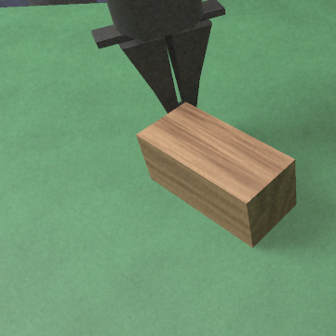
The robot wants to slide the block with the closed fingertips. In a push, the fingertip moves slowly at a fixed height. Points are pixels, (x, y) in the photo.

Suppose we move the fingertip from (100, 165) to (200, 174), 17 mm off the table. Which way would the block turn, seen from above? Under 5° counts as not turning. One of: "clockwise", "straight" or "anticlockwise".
clockwise
